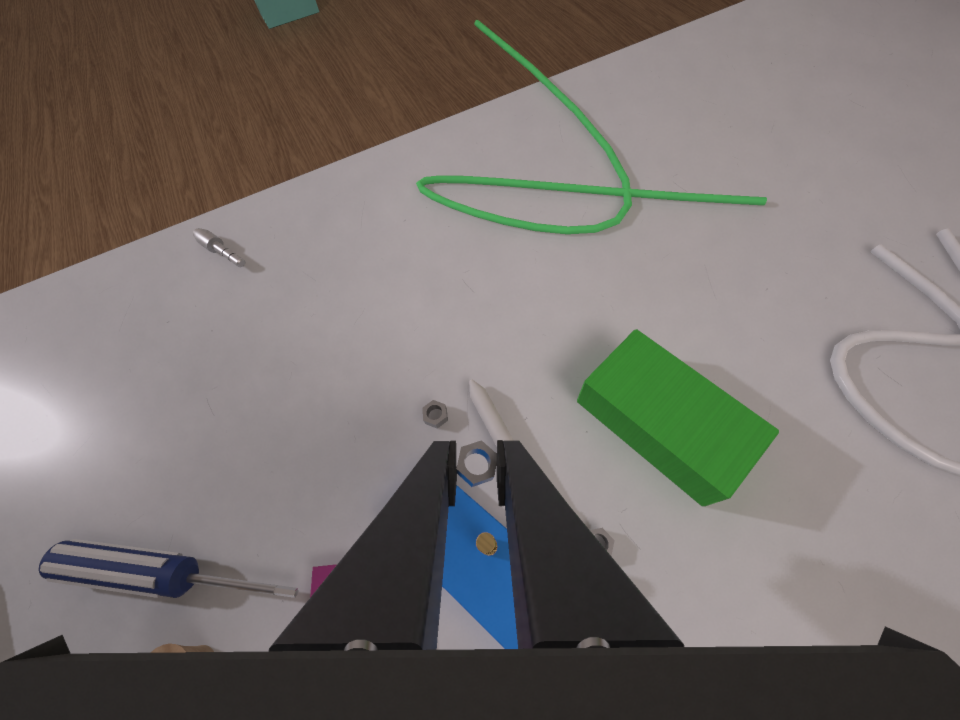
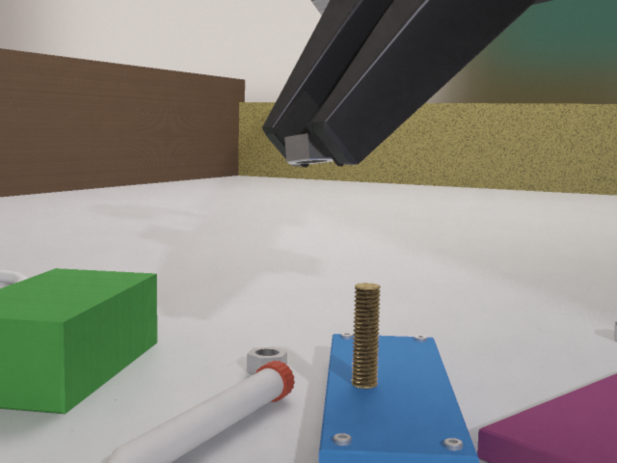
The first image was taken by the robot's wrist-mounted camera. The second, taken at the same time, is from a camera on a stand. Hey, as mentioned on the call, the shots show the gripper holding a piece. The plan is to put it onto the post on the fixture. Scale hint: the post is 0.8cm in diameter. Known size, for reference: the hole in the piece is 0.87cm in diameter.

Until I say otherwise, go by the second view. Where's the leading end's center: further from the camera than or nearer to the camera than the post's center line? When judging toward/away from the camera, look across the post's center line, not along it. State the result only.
nearer

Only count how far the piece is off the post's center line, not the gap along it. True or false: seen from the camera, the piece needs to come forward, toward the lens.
False

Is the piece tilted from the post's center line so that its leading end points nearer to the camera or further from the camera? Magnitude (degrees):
nearer, 7°

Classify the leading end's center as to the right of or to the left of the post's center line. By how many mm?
left, 16.7 mm

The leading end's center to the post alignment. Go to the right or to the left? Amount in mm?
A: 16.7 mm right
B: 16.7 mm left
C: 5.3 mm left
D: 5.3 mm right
A

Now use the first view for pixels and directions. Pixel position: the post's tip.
[485, 542]

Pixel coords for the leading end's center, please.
[475, 466]

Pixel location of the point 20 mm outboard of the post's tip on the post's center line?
[482, 539]

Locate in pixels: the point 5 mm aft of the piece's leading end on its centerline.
[477, 462]

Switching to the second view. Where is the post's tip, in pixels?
[367, 285]

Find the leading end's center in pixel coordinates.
[311, 161]

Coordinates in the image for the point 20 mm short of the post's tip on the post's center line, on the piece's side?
[369, 217]

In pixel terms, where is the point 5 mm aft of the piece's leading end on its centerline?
[310, 143]

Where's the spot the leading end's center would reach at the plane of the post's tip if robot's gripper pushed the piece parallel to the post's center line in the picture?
[308, 294]

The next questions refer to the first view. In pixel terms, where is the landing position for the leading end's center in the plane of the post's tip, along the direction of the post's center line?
[482, 484]

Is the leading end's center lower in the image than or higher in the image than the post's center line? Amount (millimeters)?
higher, 22.6 mm

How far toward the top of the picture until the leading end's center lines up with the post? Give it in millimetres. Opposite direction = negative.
-22.6
